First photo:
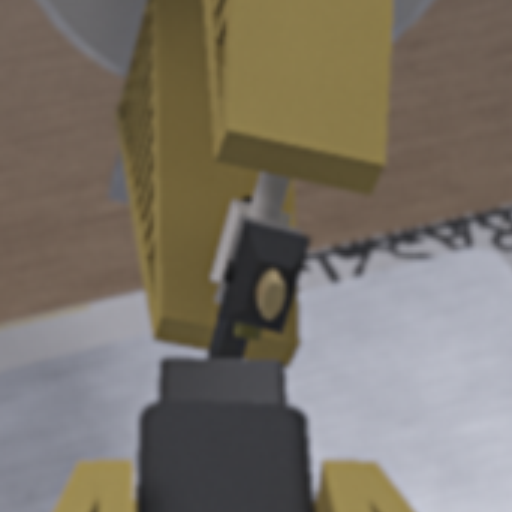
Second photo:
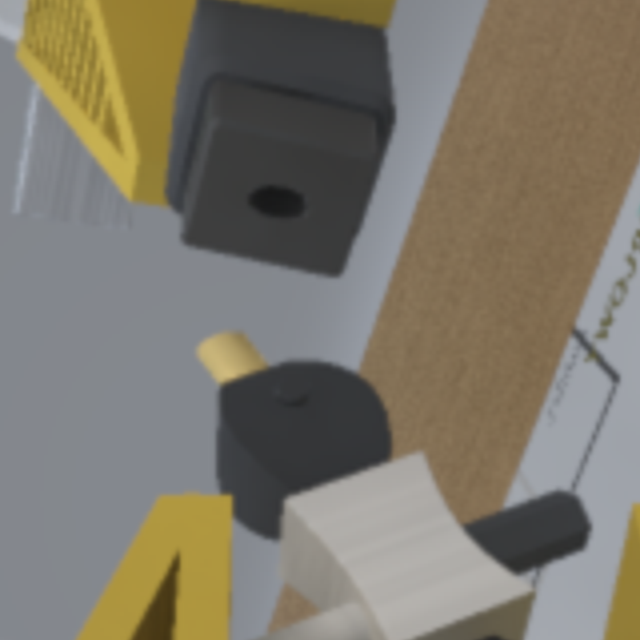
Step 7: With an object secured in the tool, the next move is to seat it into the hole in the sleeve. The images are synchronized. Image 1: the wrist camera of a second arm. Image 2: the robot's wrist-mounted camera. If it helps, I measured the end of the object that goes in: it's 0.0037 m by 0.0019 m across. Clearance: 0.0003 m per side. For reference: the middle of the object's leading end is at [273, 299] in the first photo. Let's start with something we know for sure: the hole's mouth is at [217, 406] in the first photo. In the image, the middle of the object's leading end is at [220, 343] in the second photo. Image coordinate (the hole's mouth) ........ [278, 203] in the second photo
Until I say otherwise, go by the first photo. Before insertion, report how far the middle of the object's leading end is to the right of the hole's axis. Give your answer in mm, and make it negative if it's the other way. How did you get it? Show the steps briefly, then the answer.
Tip at [273, 299], hole at [217, 406]
Gap along the axis ≈ 11.2 mm
Pushed straight in, it lands at [278, 386]
Its miss has a component of 61.9 px to the right
Scale that way ≈ 11.76 px/mm
Offset = 61.9 / 11.76 = 5.3 mm
Final answer: +5.3

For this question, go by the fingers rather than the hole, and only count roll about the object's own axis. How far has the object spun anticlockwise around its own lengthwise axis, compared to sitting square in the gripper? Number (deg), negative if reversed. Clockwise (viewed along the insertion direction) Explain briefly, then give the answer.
Across its tip, its midline runs from [263, 297] to [283, 302]
Square in the fingers, that would run from [263, 296] to [283, 302]
So it's rolled about 2° clockwise
Final answer: -2

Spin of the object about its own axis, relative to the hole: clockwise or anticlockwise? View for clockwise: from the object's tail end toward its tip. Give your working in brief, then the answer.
Across its tip, its midline runs from [263, 297] to [283, 302]
Matched to the hole, that would run from [262, 299] to [283, 300]
So it's rolled about 13° anticlockwise
Final answer: Anticlockwise

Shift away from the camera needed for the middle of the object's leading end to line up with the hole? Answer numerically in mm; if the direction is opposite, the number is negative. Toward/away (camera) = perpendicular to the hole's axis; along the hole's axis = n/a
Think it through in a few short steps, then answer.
The first photo: tip at [273, 299], hole at [217, 406]
The second photo: tip at [220, 343], hole at [278, 203]
Let g be the gap along the axis, d the offset away from the first photo's camera, and s the offset to the right in the first photo
s ≈ 5.3 mm
In the first photo it looks 9.6 mm out along the axis: 0.72 g - 0.7 d + 0.02 s = 9.6
In the second photo it looks -3.8 mm across the axis (right is positive): 0.94 d - 0.35 s = -3.8
Solving: g = 11.2 mm, d = -2.1 mm
Final answer: +2.1

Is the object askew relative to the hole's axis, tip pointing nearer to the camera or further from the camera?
Nearer

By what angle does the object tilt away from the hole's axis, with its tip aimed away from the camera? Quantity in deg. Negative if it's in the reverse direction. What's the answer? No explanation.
-29
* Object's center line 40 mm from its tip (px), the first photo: [244, 233]
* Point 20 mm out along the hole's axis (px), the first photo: [215, 259]
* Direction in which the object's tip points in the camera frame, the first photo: [-0.05, 0.32, -0.95]
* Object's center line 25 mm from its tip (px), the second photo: [417, 603]
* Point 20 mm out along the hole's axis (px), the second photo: [277, 369]
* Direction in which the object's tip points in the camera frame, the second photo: [-0.47, -0.65, 0.60]
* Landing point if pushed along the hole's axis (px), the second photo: [225, 255]

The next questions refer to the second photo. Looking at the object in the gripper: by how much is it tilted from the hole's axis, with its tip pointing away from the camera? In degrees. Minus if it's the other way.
-7
